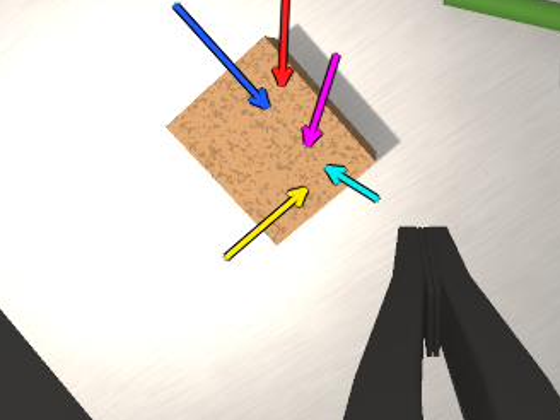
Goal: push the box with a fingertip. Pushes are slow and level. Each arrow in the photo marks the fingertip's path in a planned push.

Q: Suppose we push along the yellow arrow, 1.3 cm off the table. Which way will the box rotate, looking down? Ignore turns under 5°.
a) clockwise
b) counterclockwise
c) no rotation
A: b
